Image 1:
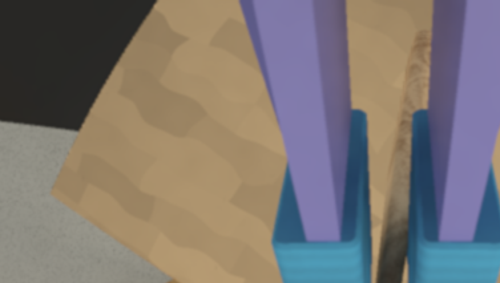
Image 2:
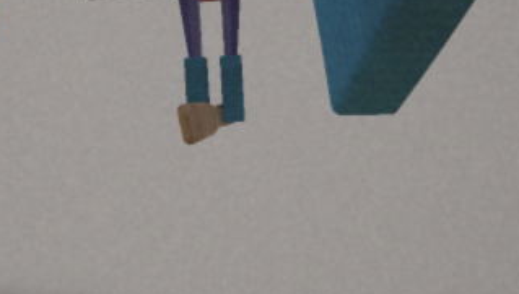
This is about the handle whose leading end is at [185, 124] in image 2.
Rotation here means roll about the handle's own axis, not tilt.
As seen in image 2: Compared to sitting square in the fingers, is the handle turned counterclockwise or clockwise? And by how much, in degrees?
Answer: 11 degrees counterclockwise

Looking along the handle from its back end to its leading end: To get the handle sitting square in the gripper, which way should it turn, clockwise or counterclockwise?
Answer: Counterclockwise

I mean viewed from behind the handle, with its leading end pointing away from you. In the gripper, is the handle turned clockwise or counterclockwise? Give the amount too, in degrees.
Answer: 11 degrees clockwise

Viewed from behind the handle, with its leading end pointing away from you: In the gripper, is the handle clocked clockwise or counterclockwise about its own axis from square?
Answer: Clockwise
